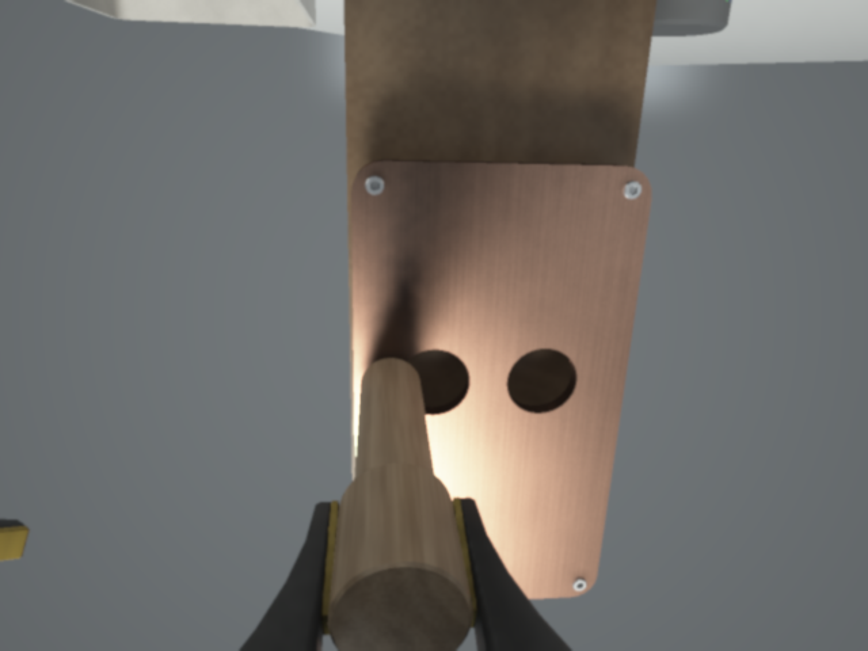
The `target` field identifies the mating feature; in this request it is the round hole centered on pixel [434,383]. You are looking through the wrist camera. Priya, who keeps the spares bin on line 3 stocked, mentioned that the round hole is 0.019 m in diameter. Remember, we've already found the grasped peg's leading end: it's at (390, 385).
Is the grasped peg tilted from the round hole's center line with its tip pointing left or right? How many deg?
0°

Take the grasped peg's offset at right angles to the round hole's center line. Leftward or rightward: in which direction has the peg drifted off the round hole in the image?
Leftward

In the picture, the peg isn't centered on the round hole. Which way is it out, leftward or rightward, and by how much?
Leftward, 11.3 mm

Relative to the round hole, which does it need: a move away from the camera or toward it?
away

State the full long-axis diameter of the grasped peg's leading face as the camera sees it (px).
60

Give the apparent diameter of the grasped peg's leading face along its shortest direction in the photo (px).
54

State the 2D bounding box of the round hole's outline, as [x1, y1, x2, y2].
[398, 349, 470, 415]

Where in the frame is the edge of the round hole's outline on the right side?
(470, 378)

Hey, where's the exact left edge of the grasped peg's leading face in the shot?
(360, 389)

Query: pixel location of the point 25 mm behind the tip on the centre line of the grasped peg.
(392, 436)

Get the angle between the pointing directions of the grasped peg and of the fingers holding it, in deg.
11

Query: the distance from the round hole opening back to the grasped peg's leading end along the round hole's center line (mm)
1.1

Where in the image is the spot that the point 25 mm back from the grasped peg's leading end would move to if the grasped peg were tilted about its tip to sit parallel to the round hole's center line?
(392, 436)

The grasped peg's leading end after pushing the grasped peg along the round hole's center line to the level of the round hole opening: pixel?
(390, 383)

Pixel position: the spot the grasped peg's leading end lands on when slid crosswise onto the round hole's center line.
(434, 384)
